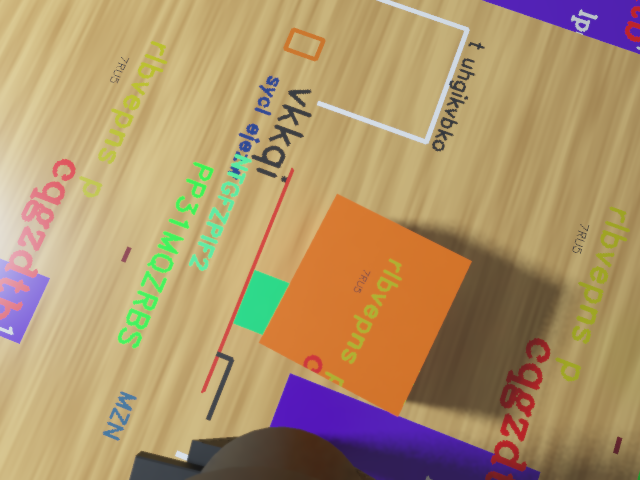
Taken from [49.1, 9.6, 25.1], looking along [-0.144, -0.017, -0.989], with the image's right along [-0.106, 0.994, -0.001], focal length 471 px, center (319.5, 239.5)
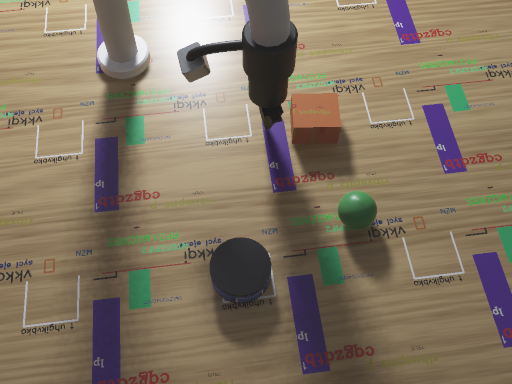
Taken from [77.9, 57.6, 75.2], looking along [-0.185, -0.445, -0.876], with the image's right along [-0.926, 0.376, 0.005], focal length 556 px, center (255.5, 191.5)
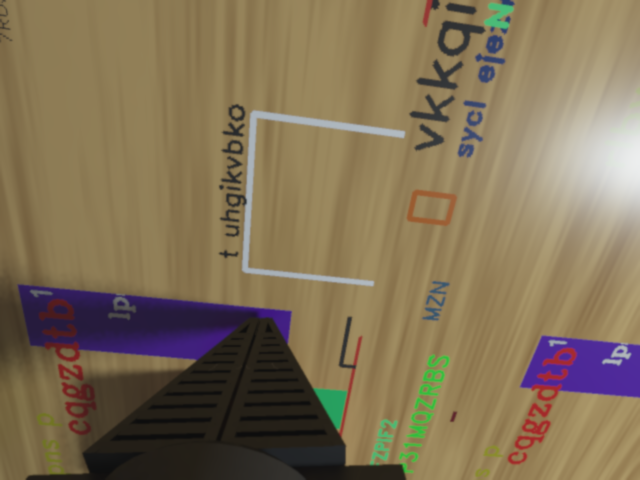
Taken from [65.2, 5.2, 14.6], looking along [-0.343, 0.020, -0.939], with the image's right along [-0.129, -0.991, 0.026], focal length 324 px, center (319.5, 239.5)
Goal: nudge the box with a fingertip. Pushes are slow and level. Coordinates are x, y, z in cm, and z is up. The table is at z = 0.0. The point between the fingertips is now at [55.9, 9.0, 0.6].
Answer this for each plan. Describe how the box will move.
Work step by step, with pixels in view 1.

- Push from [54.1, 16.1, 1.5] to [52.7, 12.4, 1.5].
Center of mass: [361, 302]
Path: [443, 427] to [369, 387]
Looking along the push, its line passes 3.5 cm left of the center of mass.
Pushing on the left turns it clockwise.
Answer: It slides, and turns clockwise by about 25° (seen from above).
